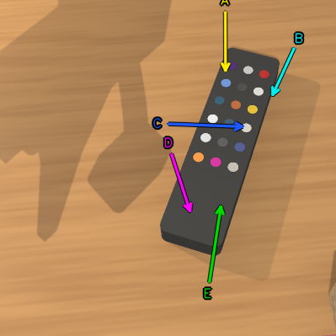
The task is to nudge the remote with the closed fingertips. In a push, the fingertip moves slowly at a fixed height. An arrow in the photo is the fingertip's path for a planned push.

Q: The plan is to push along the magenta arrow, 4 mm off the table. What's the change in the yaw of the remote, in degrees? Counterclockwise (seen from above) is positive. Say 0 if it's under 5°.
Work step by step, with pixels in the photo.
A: The push goes from (171, 154) to (189, 210).
In the photo, it goes mostly down.
The center of mass is at (223, 143).
The push's line passes left of the center of mass.
Pushing down, left of the center of mass, turns it counterclockwise.
Answer: 12
